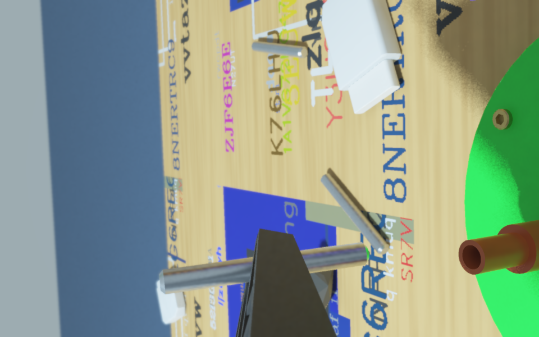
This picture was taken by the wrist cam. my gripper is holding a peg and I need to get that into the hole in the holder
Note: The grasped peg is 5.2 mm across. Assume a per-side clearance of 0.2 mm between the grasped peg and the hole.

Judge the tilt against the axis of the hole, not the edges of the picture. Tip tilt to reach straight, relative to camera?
16° away from the camera.
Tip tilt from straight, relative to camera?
16° toward the camera.
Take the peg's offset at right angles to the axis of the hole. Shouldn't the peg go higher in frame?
No
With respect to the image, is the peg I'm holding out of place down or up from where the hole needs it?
up
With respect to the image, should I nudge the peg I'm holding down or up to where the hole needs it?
down
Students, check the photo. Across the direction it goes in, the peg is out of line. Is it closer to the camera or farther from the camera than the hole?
Farther
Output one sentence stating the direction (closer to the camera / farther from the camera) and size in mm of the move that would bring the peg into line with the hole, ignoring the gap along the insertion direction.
Move it 8 mm closer to the camera.
